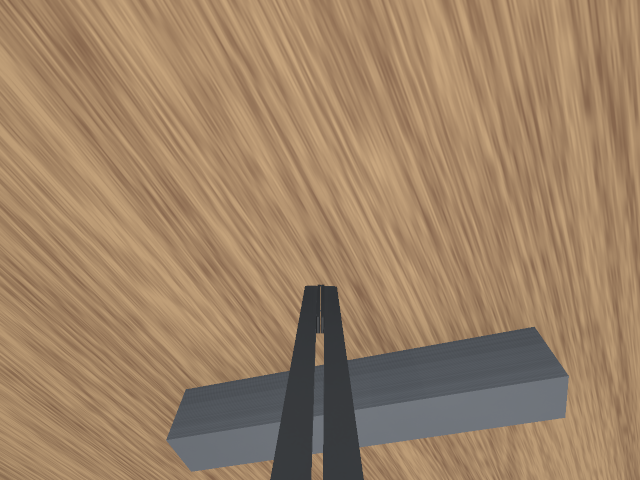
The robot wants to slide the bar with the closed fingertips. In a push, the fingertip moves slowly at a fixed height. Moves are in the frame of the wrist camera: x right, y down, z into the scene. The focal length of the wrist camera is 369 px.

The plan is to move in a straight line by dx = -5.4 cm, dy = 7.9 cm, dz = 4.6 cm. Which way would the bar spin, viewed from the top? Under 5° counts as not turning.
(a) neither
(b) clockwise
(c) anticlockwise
c

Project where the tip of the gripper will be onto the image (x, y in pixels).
(225, 420)

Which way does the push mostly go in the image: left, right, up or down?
down
